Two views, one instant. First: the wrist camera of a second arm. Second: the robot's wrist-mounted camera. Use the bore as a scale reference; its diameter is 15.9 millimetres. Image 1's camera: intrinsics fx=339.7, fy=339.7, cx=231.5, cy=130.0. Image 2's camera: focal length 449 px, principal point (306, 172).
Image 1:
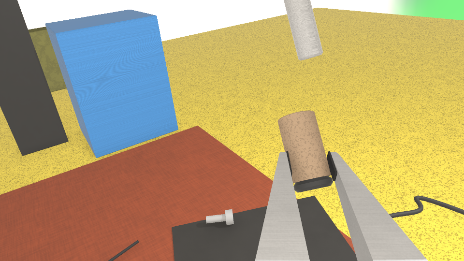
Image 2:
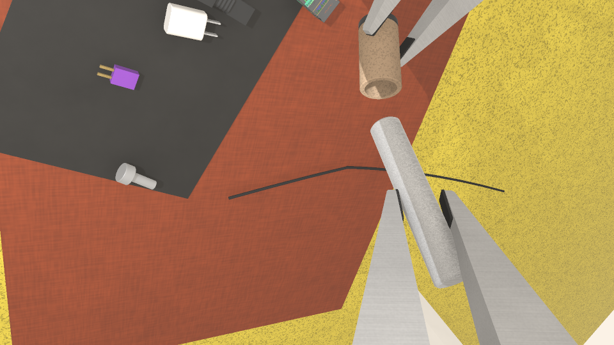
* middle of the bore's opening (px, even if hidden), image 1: (295, 116)
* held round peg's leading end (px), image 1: (310, 57)
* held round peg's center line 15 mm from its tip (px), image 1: (304, 30)
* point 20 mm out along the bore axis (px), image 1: (287, 82)
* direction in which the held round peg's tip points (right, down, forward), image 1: [0.26, 0.96, 0.10]
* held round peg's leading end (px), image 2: (384, 125)
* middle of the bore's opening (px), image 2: (380, 88)
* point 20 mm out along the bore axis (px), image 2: (382, 125)
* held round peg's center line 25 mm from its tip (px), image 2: (405, 173)
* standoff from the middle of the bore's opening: 29 mm
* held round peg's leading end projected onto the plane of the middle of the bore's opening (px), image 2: (382, 69)
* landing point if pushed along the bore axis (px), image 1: (324, 106)
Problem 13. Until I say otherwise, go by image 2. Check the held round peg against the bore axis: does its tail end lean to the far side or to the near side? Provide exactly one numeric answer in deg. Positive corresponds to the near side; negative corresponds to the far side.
+5
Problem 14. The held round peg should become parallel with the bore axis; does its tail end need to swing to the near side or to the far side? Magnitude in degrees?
5° to the far side
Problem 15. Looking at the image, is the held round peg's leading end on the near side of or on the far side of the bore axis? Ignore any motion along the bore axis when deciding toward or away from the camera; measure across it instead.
near side
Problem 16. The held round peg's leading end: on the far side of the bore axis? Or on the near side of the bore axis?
near side
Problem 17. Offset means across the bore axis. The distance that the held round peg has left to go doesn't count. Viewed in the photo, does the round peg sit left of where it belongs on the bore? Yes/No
No
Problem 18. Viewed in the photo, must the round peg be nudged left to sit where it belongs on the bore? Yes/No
Yes
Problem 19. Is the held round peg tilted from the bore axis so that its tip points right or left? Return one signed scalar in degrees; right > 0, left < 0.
-18
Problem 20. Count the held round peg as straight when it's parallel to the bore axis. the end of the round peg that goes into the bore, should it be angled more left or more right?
right
